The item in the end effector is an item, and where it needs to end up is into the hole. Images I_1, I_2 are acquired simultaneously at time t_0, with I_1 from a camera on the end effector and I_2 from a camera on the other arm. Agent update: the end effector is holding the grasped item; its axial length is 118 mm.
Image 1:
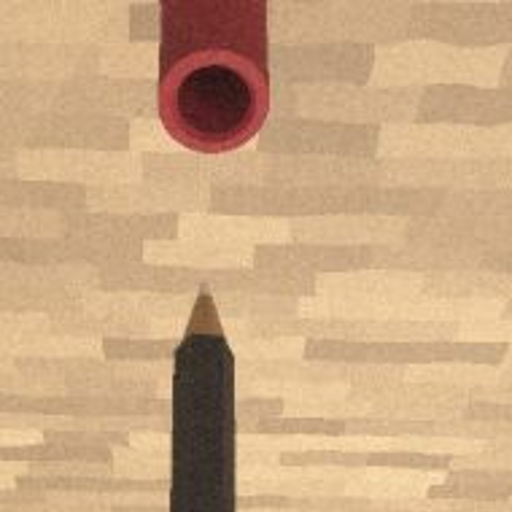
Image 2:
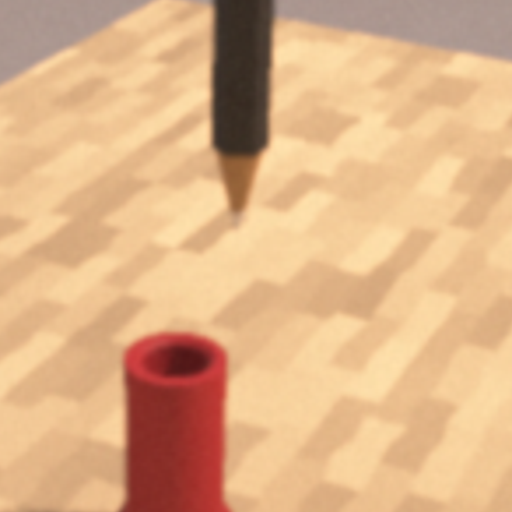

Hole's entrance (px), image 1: (213, 104)
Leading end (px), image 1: (204, 284)
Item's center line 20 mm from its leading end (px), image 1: (204, 372)
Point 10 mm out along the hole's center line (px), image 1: (213, 142)
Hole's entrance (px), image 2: (175, 357)
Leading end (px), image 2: (237, 229)
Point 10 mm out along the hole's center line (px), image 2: (176, 311)
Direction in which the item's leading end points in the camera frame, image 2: [-0.05, 0.87, 0.49]
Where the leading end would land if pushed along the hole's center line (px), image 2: (232, 376)
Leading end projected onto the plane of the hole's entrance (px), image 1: (205, 165)
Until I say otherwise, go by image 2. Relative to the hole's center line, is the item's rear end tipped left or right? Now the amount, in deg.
0°
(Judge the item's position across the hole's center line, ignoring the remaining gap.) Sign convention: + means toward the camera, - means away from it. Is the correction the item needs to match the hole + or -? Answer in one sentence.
The correction is -.
